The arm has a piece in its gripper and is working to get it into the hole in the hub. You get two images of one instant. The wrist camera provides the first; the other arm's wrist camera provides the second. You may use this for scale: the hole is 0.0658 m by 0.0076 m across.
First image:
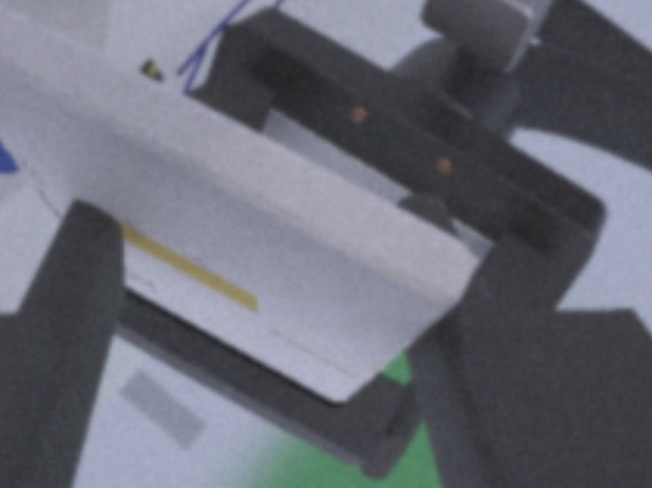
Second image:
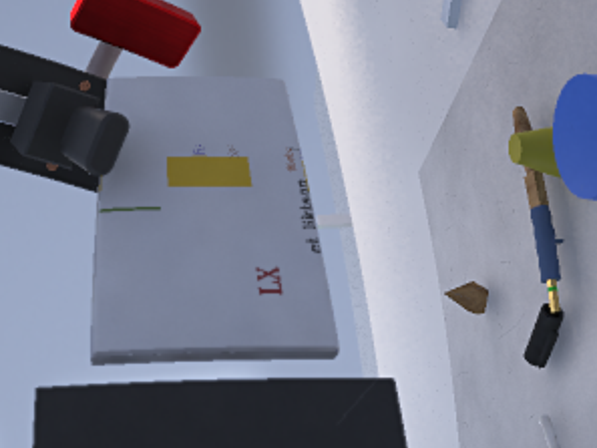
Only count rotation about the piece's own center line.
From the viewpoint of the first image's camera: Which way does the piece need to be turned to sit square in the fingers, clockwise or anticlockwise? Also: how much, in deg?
29 degrees anticlockwise
